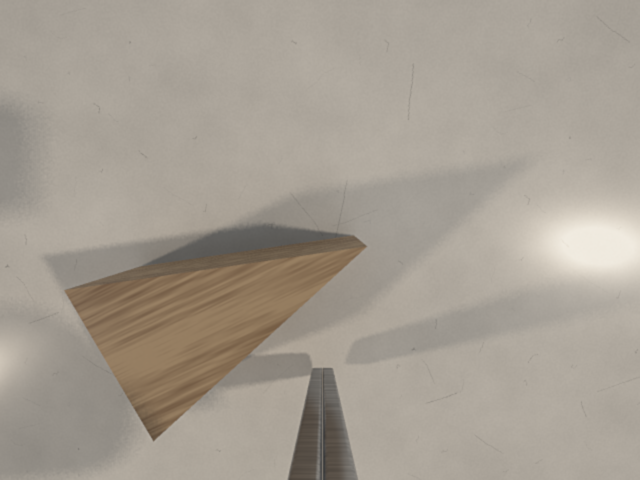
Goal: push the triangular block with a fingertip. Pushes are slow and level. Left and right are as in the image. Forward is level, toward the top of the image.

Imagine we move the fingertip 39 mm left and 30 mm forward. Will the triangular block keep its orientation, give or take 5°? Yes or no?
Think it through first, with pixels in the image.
The push goes from (322, 375) to (229, 306).
In the image, it goes mostly left.
The center of mass is at (214, 308). Projected to the push's height, it's at (224, 299).
The push's line passes through the center of mass.
Pushing left, through the center of mass, slides it with almost no turn.
Answer: Yes

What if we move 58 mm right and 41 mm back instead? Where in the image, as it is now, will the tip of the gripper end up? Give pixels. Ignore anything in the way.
(453, 464)

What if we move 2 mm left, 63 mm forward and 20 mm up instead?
(317, 231)

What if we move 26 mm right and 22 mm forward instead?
(385, 324)

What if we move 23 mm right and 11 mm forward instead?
(376, 350)
